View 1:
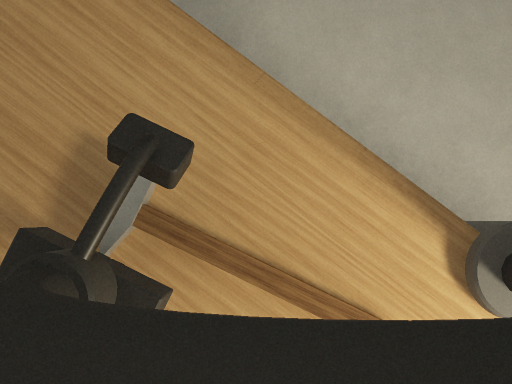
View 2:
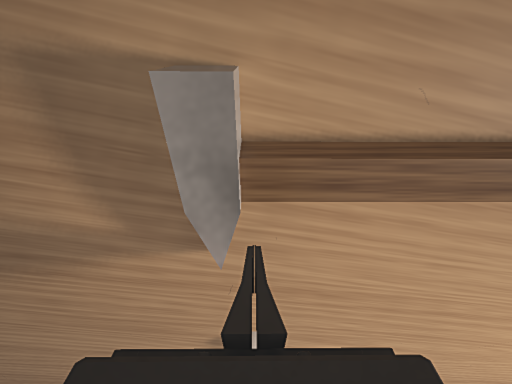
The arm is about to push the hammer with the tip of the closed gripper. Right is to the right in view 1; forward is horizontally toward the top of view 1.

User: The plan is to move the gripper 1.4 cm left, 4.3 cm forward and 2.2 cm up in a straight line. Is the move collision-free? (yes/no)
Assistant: no
